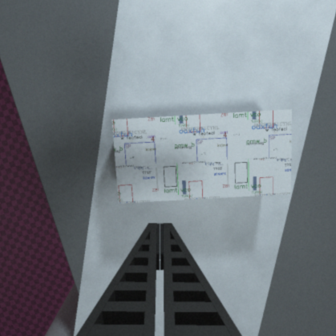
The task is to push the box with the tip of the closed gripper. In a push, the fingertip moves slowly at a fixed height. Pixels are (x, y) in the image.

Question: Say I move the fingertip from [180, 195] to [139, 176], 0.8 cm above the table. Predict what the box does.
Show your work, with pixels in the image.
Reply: In the image, it goes mostly left.
The center of mass is at [198, 154].
The push's line passes below the center of mass.
Pushing left, below the center of mass, turns it clockwise.
Answer: It slides, and turns clockwise by about 10° (seen from above).
